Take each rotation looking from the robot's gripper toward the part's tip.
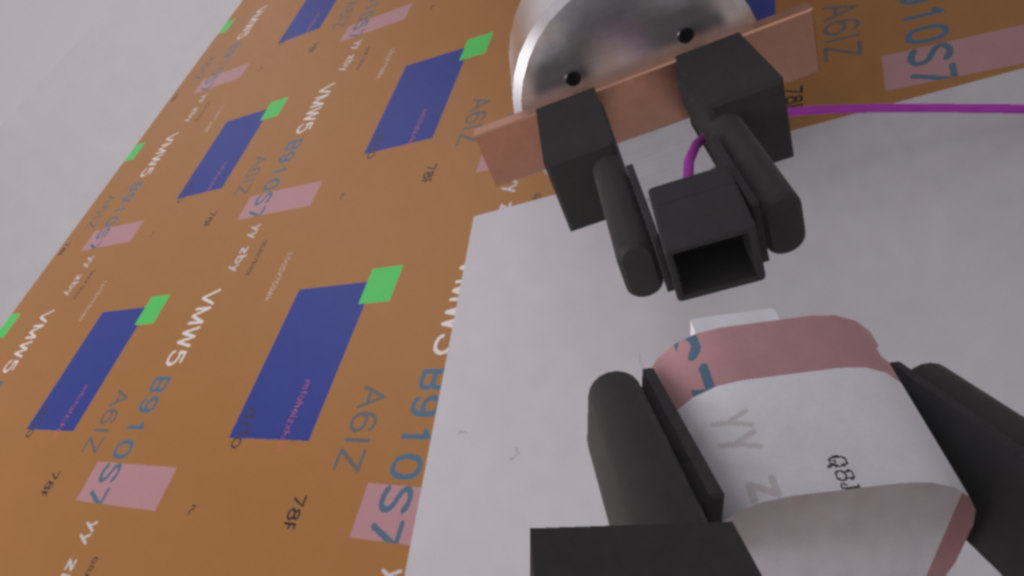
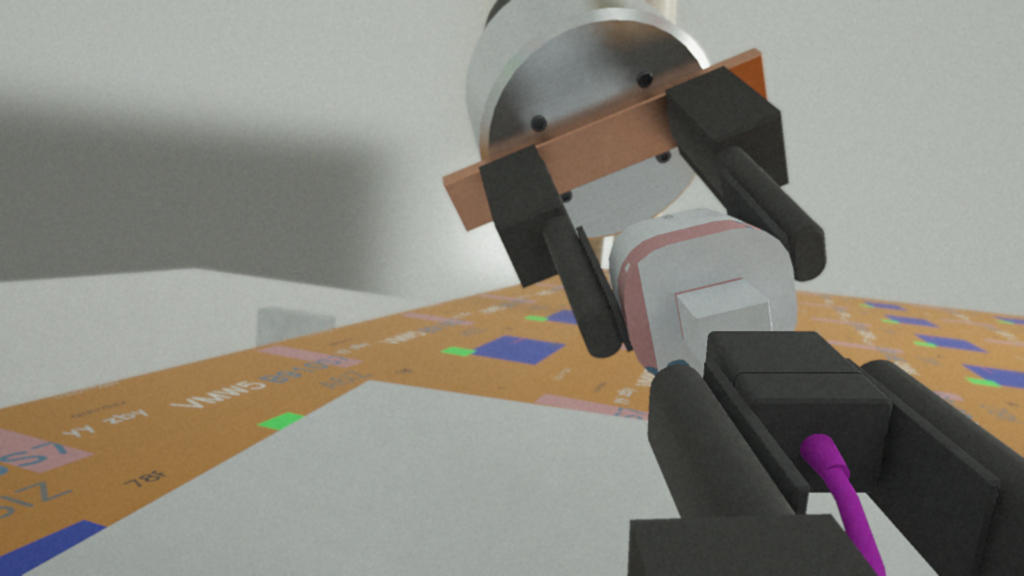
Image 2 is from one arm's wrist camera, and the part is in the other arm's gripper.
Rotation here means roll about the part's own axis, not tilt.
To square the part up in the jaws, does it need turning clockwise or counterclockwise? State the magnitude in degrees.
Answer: clockwise, 8°
